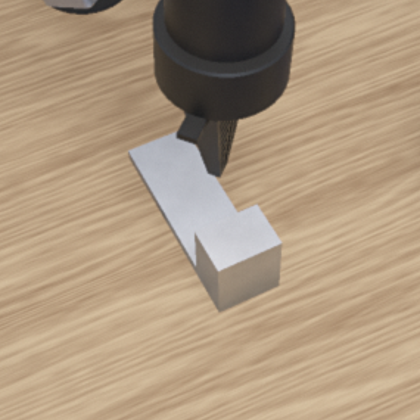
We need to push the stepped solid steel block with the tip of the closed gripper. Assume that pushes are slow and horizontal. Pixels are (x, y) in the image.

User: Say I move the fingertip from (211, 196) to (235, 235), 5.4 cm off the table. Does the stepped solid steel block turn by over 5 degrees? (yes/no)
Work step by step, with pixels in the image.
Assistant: In the image, it goes mostly down.
The center of mass is at (220, 236). Projected to the push's height, it's at (219, 210).
The push's line passes through the center of mass.
Pushing down, through the center of mass, slides it with almost no turn.
Answer: no
